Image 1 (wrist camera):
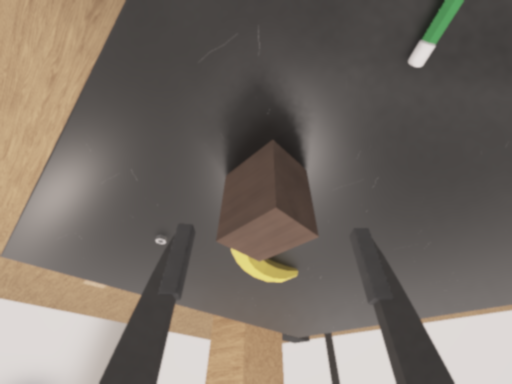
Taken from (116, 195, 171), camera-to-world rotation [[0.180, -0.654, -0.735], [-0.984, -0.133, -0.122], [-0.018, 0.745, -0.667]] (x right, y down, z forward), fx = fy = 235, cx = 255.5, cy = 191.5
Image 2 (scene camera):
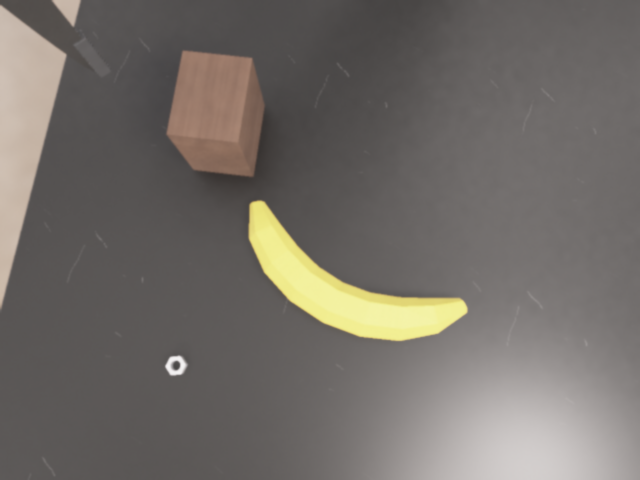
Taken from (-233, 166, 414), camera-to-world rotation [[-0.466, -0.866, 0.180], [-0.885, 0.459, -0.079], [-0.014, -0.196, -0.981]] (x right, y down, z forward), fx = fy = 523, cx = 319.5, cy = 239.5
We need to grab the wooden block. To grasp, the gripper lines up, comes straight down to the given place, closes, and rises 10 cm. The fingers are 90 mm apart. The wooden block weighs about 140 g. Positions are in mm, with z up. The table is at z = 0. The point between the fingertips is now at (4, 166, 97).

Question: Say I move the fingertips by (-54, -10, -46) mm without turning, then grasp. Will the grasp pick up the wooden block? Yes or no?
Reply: Yes
